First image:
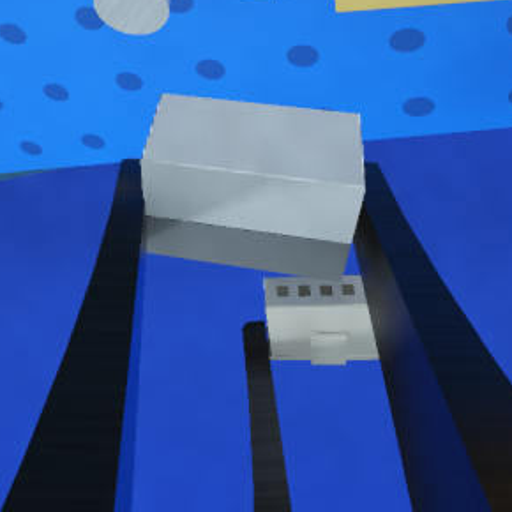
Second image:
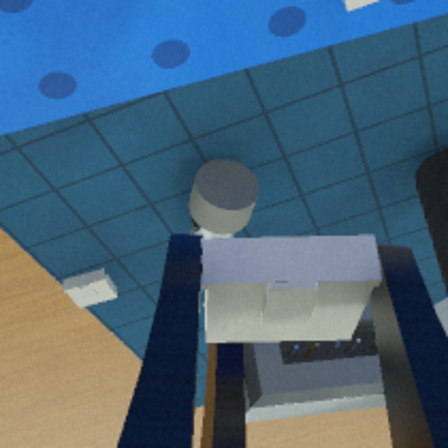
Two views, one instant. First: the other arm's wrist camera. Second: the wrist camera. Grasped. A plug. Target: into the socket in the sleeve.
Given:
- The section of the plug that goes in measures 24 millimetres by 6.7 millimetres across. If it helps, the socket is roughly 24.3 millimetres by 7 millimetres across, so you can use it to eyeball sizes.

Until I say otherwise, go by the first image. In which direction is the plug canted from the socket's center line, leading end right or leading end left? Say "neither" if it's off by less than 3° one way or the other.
left
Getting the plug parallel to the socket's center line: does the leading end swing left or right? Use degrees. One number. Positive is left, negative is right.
-7
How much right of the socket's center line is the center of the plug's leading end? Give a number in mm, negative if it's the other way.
16.6
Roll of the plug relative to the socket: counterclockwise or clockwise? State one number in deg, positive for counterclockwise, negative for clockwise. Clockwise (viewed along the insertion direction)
-7
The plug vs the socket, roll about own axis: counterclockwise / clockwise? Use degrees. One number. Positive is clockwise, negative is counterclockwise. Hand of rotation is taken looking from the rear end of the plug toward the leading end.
7
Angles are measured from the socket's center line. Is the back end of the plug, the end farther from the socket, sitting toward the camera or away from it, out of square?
Away from it
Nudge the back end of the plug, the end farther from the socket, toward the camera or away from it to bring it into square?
Toward the camera
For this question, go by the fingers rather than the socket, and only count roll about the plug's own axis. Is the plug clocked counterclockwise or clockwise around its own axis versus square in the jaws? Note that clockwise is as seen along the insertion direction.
counterclockwise
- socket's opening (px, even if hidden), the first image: [245, 229]
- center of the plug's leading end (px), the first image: [325, 290]
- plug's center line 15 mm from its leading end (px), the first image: [326, 326]
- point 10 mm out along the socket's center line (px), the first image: [242, 261]
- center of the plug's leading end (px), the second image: [275, 322]
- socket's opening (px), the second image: [340, 339]
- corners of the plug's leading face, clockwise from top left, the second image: [204, 305], [343, 302], [349, 340], [205, 343]
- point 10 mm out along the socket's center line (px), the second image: [358, 322]
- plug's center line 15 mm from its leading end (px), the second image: [284, 283]
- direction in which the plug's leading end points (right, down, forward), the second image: [0.03, 0.60, 0.80]
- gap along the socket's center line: 15.0 mm
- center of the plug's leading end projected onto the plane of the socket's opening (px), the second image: [256, 349]
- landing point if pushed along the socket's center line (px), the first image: [337, 242]
